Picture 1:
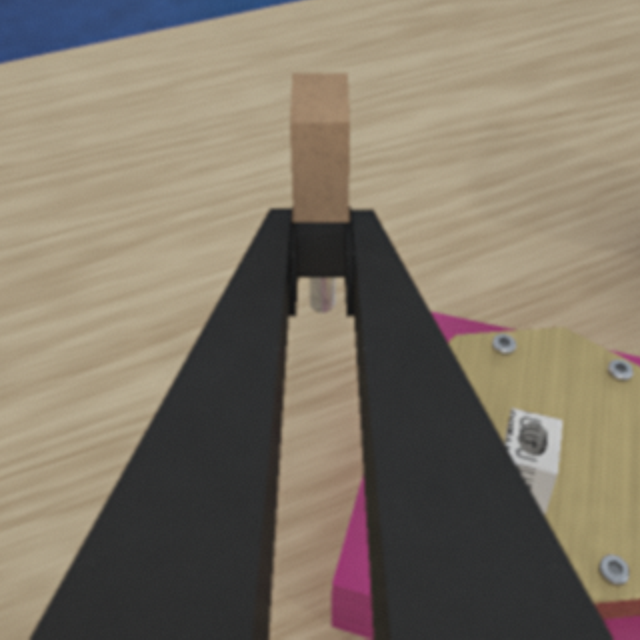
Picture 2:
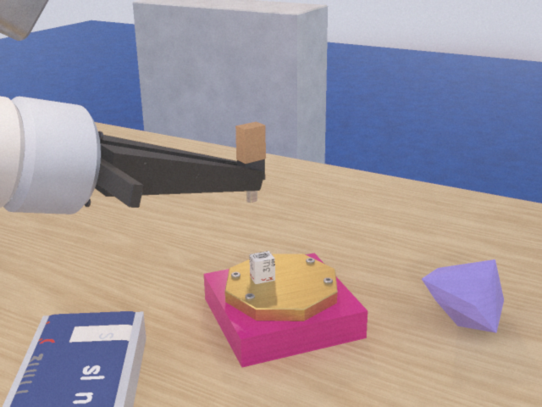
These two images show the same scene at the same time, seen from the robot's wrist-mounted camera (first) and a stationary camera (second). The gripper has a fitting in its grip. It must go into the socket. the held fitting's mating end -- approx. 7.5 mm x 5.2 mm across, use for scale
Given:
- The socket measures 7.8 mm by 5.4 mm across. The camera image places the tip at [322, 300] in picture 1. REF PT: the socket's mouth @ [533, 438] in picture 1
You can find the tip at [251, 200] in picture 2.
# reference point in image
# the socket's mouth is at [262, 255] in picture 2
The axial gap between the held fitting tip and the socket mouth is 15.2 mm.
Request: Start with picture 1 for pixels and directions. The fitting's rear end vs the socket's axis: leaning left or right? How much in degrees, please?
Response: 1 deg left
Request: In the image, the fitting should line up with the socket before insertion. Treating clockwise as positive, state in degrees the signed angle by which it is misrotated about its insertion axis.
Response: -16°
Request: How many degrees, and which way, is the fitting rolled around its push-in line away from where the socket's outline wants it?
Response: 16° counterclockwise.
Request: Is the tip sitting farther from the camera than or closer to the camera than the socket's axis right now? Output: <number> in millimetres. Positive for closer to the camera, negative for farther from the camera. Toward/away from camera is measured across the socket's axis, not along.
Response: -14
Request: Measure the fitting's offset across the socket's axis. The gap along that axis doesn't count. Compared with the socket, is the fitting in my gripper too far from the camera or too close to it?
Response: It's too far from the camera.
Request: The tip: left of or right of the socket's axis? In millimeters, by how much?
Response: 45 mm left
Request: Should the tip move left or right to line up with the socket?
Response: right
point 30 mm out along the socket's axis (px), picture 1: [559, 337]
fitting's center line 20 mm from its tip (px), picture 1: [321, 227]
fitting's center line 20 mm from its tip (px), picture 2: [251, 171]
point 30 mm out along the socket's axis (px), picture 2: [261, 209]
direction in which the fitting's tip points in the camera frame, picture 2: [0.00, 0.92, 0.40]
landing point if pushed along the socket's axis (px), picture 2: [252, 222]
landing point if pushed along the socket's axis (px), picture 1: [322, 348]
